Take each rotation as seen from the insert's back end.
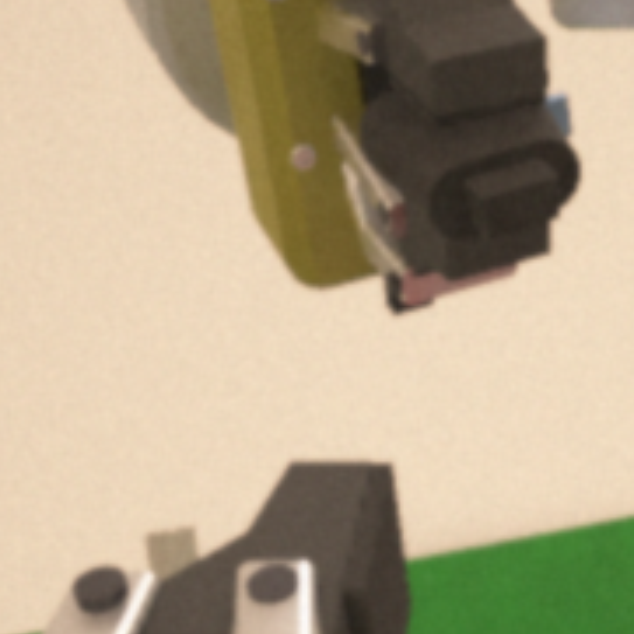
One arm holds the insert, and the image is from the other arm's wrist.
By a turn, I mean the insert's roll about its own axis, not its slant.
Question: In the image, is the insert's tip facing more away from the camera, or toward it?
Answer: Toward
